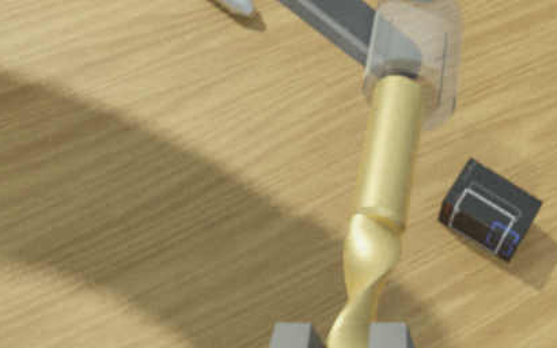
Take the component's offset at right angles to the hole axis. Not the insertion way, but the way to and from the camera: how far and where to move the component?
2.5 mm farther from the camera

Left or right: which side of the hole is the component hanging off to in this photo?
left
